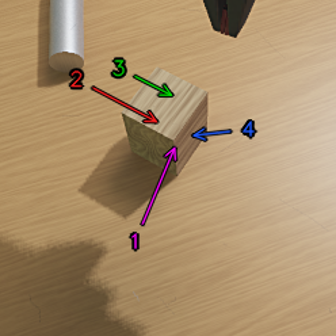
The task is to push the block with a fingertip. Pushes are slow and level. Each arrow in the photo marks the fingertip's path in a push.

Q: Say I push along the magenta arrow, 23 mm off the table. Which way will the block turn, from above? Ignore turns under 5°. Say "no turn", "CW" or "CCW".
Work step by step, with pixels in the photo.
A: The push goes from (142, 224) to (174, 148).
In the photo, it goes mostly up.
The center of mass is at (167, 123).
The push's line passes right of the center of mass.
Pushing up, right of the center of mass, turns it counterclockwise.
Answer: CCW
